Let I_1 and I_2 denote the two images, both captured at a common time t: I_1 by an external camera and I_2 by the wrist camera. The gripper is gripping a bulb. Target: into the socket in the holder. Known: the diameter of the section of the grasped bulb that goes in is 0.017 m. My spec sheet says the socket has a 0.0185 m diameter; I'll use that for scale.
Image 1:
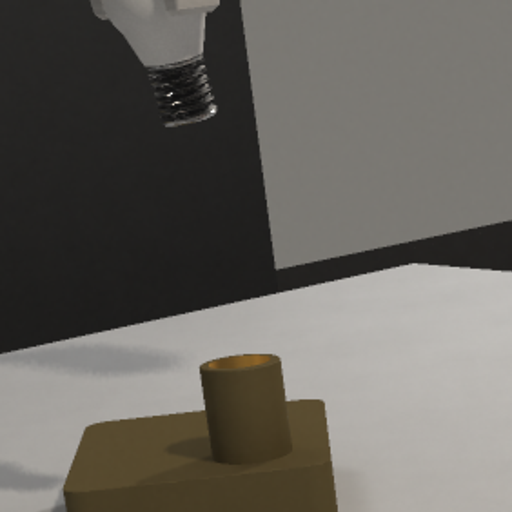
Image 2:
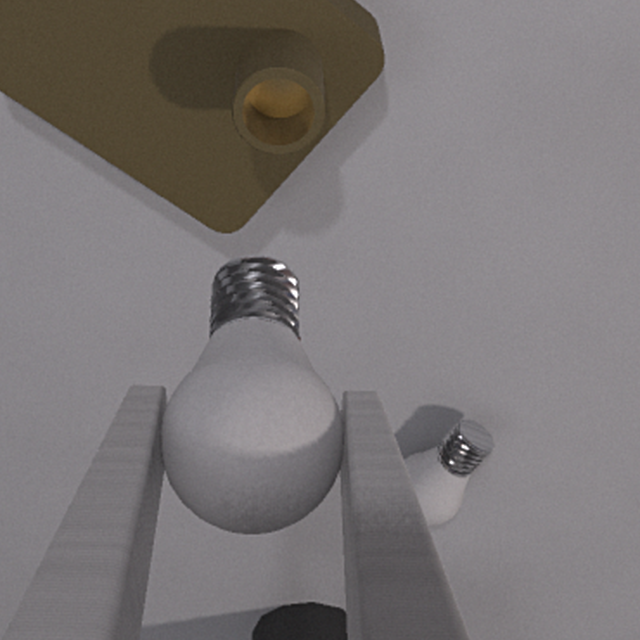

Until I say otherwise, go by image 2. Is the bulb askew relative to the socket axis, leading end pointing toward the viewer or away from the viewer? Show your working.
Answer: Leading end at (255, 283)
50 mm back along its center line: (251, 515)
If it were straight, that would be at (242, 482)
The difference has a component of 36.8 px away from the viewer
At about 4.41 px/mm, that's 36.8 / 4.41 = 8.3 mm
Its tail end leans asin(8.3 / 50) = 10° that way, so its leading end points toward the viewer
Answer: Toward

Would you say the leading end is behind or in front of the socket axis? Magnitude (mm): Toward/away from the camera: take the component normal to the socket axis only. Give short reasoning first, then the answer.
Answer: Image 2: leading end at (255, 283), socket at (278, 112)
Image 1: leading end at (189, 118), socket at (239, 362)
Let g be the gap along the axis, d the offset away from image 2's camera, and s the offset to the right in image 2
s ≈ -3.0 mm
In image 2 it looks 32.4 mm out along the axis: 0.42 g + 0.91 d + 0.01 s = 32.4
In image 1 it looks 69.5 mm out along the axis: 0.98 g - 0.1 d - 0.15 s = 69.5
Solving: g = 70.8 mm, d = 3.0 mm
Answer: Behind, 3.0 mm

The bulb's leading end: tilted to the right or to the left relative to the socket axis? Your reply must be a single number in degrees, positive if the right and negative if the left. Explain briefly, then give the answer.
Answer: Leading end at (255, 283)
50 mm back along its center line: (251, 515)
If it were straight, that would be at (242, 482)
The difference has a component of 10.4 px to the right
At about 6.67 px/mm, that's 10.4 / 6.67 = 1.6 mm
Its tail end leans asin(1.6 / 50) = 2° that way, so its leading end points to the left
Answer: -2

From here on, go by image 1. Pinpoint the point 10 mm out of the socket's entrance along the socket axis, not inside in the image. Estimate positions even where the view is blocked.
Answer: (235, 328)

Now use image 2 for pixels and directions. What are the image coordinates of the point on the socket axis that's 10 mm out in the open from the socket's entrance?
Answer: (277, 130)

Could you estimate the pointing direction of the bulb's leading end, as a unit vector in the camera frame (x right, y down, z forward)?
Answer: [-0.01, -0.73, 0.69]

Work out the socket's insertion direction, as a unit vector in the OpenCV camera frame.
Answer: [0.01, -0.60, 0.80]

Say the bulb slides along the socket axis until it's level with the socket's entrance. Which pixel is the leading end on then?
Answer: (266, 124)

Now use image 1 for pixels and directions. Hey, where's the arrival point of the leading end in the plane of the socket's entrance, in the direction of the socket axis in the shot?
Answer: (224, 363)
